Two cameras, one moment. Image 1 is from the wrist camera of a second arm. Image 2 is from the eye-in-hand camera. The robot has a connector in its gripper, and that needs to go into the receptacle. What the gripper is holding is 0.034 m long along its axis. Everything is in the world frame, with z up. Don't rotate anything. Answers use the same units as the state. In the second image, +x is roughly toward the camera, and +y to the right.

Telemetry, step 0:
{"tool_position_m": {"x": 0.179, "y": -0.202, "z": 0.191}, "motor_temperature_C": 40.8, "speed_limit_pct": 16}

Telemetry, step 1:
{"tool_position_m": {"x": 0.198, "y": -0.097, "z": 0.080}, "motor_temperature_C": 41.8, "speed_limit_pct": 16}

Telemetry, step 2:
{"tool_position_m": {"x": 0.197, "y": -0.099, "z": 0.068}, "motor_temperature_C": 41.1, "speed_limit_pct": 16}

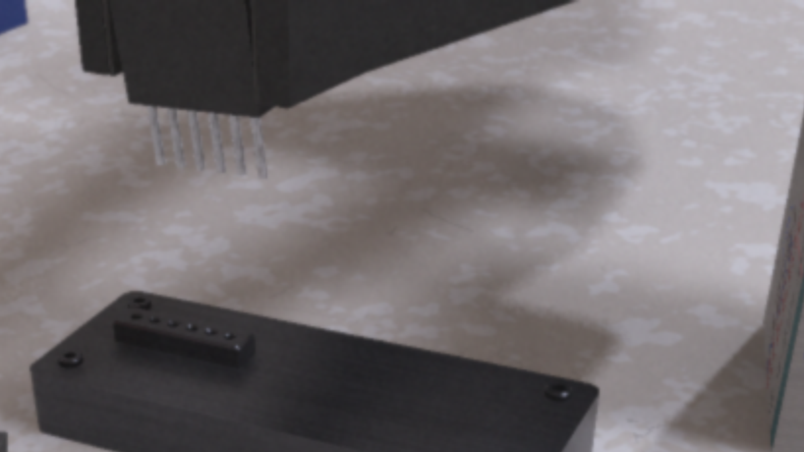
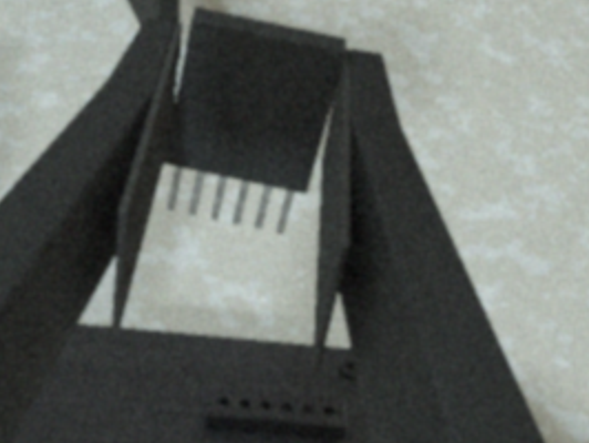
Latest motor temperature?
41.1 C

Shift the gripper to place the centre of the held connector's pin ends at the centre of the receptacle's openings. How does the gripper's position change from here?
{"x": 0.009, "y": 0.013, "z": -0.031}

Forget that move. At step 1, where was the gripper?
{"x": 0.198, "y": -0.097, "z": 0.080}

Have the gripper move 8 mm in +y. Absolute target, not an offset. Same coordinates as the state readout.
{"x": 0.197, "y": -0.091, "z": 0.068}
